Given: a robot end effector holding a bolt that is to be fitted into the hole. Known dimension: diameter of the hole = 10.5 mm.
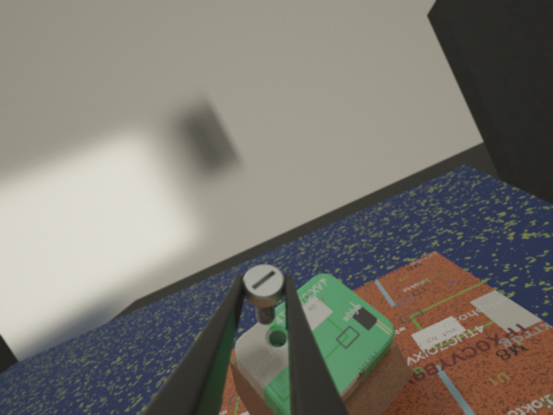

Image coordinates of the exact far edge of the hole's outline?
[277, 328]
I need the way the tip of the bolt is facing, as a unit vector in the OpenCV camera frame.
[0.00, 0.75, 0.66]
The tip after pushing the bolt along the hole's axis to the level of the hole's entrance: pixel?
[267, 344]
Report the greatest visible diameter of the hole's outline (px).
18
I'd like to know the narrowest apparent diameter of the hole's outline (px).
17
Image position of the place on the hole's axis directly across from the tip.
[277, 308]
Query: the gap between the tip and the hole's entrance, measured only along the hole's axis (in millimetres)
29
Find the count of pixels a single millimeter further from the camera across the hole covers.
1.7
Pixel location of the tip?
[265, 316]
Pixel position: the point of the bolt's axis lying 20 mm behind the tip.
[264, 293]
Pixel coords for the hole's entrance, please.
[277, 336]
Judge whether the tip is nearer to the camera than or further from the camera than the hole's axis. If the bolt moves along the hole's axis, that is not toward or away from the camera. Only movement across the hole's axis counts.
Nearer
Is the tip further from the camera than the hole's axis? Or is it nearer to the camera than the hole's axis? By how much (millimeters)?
4 mm nearer
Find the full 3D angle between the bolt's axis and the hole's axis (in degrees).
0
